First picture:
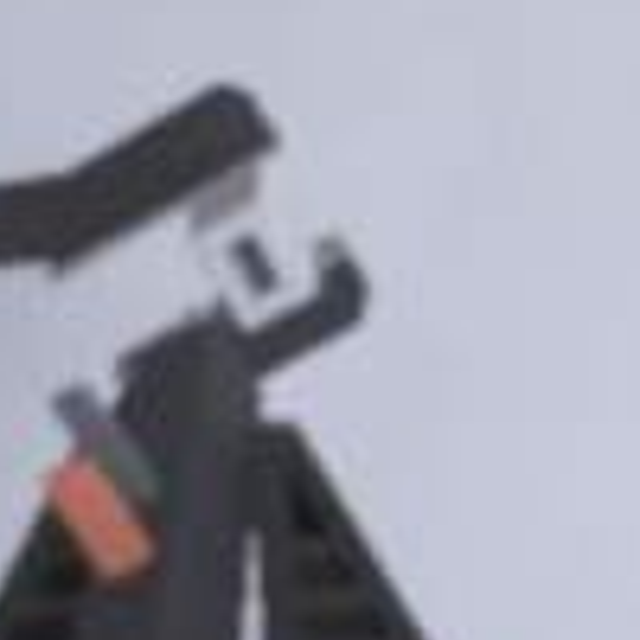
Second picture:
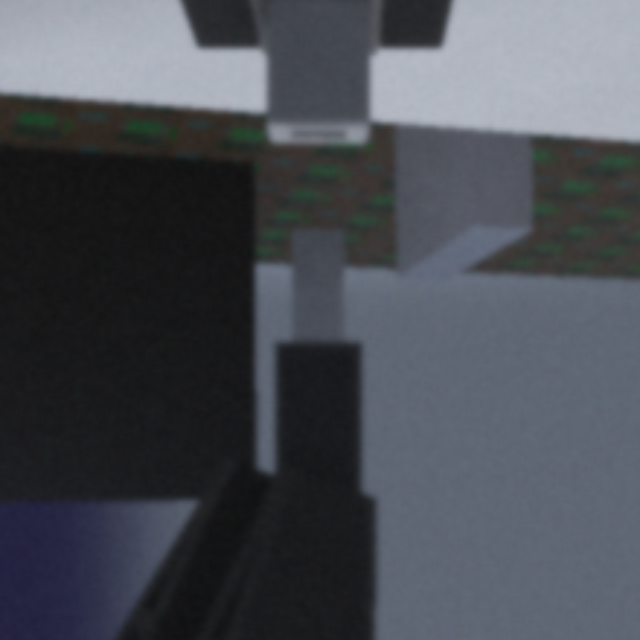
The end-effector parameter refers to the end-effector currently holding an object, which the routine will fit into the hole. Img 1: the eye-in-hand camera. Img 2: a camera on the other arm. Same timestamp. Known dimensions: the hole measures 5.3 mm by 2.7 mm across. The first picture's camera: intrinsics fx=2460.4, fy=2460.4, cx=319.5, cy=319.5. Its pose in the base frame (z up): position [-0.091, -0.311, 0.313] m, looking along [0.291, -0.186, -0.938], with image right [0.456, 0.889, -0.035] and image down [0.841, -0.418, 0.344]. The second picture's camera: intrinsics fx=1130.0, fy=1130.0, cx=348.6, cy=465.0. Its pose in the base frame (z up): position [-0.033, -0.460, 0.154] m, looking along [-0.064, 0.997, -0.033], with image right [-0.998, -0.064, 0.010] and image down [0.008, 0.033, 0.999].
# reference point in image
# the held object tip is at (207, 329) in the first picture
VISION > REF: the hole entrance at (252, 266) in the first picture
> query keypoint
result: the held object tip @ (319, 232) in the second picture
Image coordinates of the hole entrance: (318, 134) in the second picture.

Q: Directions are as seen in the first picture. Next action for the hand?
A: Move the object 4 mm to the right and 2 mm toward the viewer. Then slide it straight in.

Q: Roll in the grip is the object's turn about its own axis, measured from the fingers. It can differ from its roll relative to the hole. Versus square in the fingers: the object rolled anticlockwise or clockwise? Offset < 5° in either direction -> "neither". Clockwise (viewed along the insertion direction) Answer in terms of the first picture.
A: Anticlockwise
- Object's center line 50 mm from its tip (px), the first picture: (165, 608)
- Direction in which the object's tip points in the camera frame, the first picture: [0.01, -0.34, 0.94]
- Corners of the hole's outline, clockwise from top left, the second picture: (290, 130), (346, 131), (345, 138), (291, 138)
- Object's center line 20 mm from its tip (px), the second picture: (319, 448)
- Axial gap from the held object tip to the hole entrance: 10 mm
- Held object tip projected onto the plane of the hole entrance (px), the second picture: (319, 122)
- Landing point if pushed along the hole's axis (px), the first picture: (209, 290)
